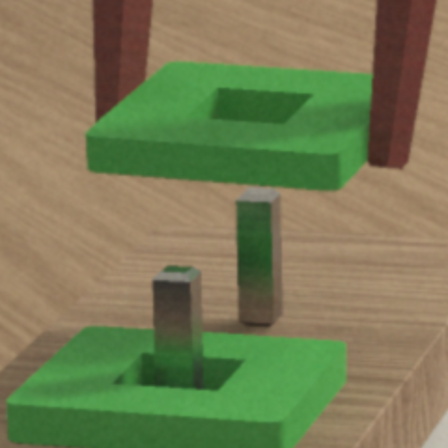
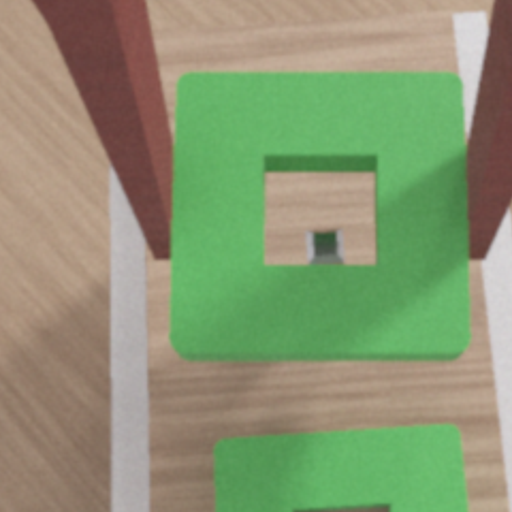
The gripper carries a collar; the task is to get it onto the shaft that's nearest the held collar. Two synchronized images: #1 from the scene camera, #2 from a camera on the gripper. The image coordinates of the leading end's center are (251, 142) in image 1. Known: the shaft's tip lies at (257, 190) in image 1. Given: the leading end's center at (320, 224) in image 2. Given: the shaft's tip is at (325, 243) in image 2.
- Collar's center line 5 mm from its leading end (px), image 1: (250, 113)
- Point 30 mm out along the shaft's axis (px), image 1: (254, 11)
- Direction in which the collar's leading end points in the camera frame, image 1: [0.06, 0.96, 0.26]
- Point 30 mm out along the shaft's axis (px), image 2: (323, 145)
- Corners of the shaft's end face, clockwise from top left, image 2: (312, 232), (336, 231), (338, 254), (313, 255)
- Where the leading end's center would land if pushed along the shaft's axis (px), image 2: (320, 246)
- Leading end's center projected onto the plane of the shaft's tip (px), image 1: (252, 191)
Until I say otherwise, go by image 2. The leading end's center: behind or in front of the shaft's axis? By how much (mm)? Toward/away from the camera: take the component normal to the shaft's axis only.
0.5 mm in front
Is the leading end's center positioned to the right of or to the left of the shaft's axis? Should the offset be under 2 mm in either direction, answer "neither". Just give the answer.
neither
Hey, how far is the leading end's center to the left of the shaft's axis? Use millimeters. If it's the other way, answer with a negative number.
0.8
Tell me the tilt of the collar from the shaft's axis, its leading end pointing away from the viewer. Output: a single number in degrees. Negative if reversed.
4
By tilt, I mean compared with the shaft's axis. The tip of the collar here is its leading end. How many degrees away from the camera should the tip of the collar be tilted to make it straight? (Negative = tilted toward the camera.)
-4°
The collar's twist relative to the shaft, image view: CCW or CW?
CW
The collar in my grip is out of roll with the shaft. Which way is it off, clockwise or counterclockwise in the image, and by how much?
Clockwise, by 4°.
